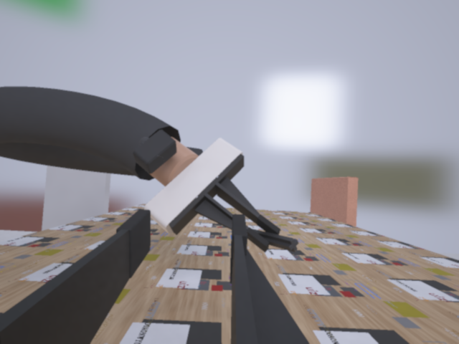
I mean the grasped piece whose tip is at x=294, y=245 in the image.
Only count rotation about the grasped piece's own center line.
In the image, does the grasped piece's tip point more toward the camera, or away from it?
toward
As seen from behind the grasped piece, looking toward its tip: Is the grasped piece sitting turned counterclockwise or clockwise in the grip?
counterclockwise
